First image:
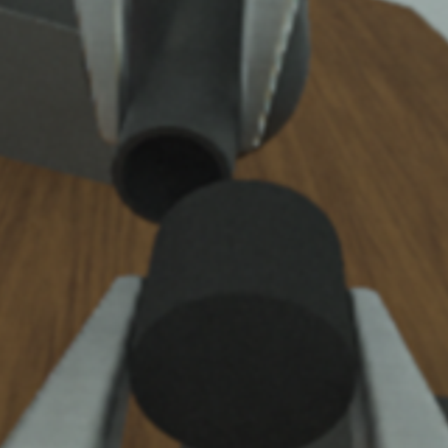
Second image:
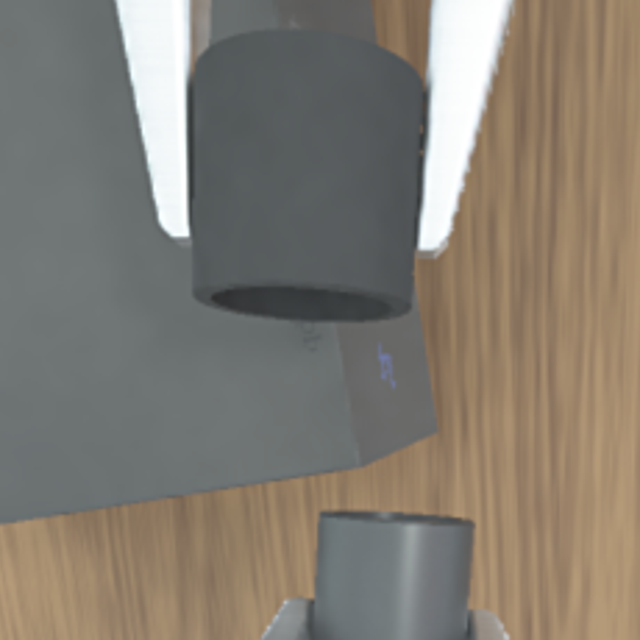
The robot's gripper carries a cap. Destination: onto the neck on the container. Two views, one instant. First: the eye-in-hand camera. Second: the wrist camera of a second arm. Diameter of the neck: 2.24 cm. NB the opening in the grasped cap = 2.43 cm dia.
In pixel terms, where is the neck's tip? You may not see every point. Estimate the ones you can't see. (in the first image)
[171, 178]
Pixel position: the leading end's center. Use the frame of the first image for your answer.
[246, 260]
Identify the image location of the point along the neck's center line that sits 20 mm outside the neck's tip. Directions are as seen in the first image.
[159, 243]
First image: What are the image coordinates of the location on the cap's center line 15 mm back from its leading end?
[244, 323]
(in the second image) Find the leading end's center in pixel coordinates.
[302, 305]
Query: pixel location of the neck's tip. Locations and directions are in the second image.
[396, 515]
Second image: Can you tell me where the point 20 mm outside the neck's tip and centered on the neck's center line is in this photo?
[406, 370]
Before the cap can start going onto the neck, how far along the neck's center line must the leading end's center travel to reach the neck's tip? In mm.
27.3 mm
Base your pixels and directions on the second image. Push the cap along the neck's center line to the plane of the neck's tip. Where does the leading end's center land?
[293, 510]
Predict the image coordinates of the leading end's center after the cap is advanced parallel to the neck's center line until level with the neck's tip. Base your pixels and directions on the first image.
[252, 168]
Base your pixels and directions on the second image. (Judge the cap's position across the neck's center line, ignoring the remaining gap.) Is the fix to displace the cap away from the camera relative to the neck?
Yes
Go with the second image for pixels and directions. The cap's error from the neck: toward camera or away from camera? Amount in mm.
Toward camera, 2.1 mm.
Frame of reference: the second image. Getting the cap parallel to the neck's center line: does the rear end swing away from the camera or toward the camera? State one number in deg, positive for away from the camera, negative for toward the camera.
1
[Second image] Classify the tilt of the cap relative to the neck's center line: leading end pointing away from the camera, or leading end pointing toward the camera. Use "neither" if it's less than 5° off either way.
neither
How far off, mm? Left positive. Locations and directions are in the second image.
14.6 mm
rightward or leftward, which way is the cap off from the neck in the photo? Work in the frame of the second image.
leftward
